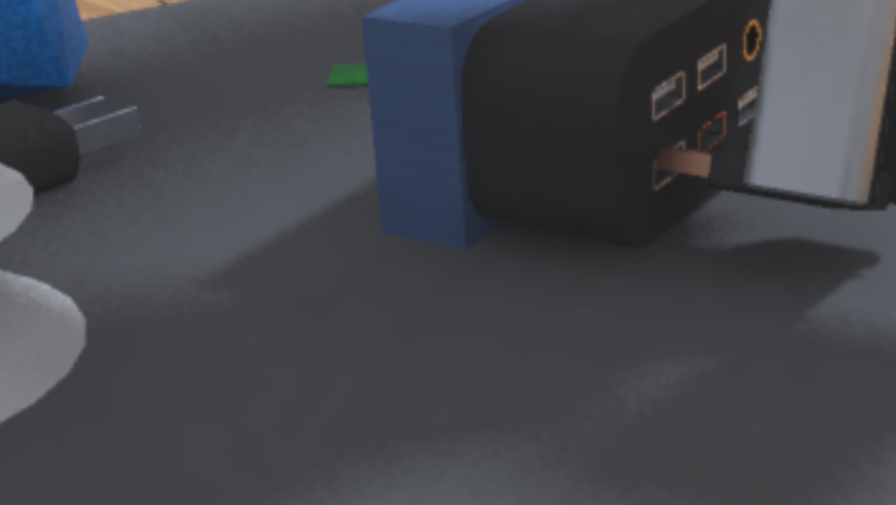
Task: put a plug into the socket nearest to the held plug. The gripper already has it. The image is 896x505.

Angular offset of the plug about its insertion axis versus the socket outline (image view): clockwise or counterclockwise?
clockwise
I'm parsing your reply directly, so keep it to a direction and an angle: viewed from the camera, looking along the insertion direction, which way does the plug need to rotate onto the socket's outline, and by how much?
counterclockwise 21°
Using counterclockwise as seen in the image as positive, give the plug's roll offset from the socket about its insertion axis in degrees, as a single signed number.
-21
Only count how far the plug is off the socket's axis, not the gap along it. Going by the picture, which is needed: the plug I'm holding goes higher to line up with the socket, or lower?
lower
